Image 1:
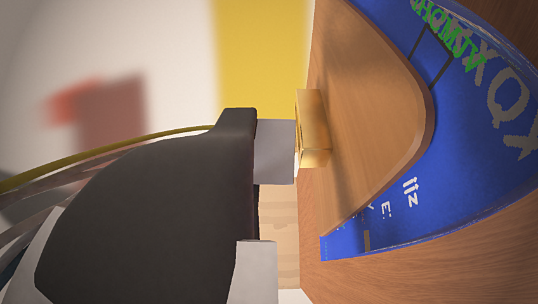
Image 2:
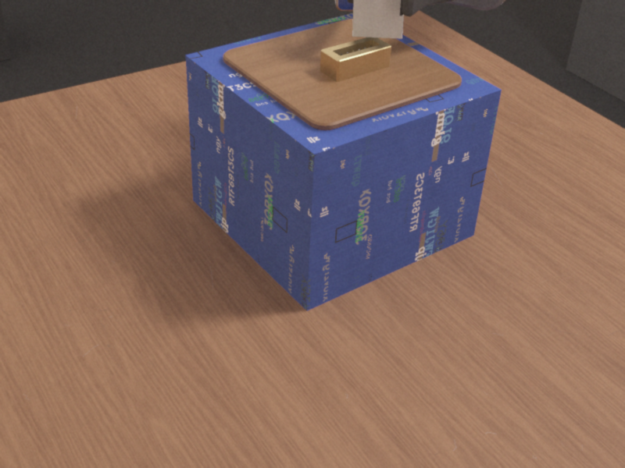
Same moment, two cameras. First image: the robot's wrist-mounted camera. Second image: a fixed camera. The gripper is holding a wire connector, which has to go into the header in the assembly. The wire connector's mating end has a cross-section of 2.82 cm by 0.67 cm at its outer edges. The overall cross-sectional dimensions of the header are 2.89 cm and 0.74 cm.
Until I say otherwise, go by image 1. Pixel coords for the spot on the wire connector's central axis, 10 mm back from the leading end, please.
(270, 151)
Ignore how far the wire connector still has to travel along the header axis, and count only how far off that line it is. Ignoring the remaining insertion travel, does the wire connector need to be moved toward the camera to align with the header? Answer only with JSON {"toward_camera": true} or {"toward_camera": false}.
{"toward_camera": false}
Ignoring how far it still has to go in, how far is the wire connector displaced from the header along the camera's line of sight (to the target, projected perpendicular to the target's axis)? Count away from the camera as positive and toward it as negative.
-11.0 mm
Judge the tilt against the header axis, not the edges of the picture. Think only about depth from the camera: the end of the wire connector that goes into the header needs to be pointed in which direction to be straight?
Toward the camera
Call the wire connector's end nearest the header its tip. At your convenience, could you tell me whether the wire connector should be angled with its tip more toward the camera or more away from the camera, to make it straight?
Toward
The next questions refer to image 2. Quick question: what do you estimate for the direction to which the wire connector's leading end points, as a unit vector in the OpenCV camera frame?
[-0.01, 0.83, 0.56]
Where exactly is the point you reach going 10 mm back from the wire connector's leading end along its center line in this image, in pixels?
(378, 18)
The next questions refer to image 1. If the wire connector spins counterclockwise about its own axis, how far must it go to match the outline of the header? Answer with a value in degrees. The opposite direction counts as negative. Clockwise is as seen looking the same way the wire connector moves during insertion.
41
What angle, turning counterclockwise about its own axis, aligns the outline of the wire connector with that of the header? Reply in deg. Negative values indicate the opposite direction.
41
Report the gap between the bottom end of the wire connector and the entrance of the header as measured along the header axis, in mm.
2.8
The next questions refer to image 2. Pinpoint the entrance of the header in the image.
(356, 47)
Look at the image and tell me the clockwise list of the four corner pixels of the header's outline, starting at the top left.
(331, 50), (372, 39), (380, 44), (340, 55)
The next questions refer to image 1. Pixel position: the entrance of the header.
(297, 126)
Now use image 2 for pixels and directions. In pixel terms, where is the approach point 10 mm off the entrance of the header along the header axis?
(357, 30)
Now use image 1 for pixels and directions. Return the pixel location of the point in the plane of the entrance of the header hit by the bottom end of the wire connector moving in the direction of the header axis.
(300, 151)
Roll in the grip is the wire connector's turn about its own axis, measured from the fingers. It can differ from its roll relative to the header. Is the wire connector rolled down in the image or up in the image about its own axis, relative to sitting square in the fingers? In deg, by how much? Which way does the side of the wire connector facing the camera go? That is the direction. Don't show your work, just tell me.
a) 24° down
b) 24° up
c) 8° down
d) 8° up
b
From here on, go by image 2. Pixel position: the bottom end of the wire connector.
(377, 35)
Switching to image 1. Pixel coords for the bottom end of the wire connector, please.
(294, 151)
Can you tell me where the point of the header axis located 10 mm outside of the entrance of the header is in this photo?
(276, 126)
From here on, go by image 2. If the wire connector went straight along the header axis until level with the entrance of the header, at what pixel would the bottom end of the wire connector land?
(376, 40)
